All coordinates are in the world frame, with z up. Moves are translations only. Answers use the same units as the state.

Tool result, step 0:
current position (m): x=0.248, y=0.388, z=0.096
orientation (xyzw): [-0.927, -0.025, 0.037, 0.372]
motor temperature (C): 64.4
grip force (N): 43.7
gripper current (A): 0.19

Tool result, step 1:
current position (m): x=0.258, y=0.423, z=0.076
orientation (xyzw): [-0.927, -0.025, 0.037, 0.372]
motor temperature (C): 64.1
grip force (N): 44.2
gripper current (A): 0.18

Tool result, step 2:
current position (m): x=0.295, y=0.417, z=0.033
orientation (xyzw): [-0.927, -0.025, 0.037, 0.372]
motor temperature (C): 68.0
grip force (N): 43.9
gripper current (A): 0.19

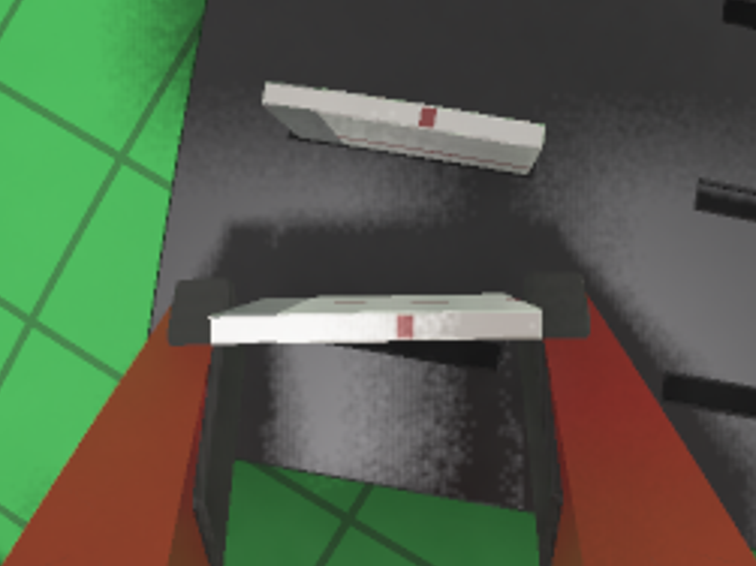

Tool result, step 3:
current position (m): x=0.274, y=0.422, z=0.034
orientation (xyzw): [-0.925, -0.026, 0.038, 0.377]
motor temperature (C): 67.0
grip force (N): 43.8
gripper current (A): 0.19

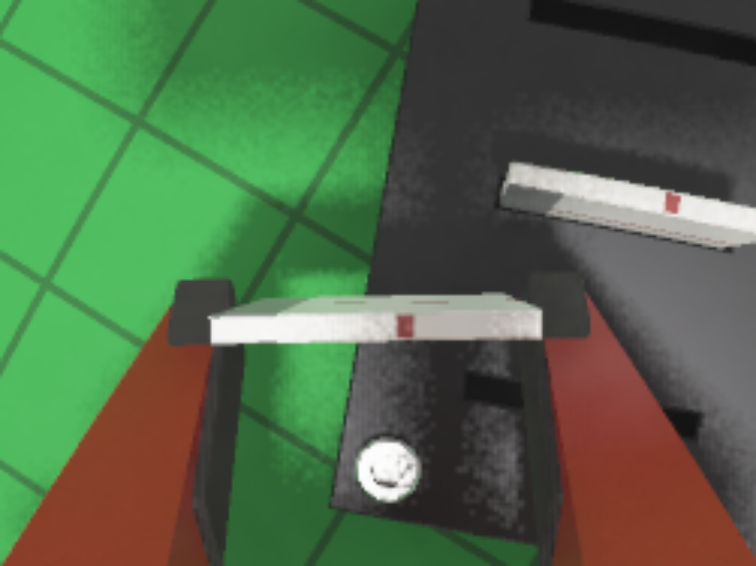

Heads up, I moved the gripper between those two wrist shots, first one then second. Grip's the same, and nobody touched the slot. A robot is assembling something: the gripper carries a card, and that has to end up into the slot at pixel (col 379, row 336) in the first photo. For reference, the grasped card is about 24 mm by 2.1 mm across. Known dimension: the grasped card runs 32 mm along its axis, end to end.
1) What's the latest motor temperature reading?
67.0 C
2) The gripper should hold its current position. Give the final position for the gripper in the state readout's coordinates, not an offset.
x=0.274, y=0.422, z=0.034
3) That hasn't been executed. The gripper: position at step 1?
x=0.258, y=0.423, z=0.076
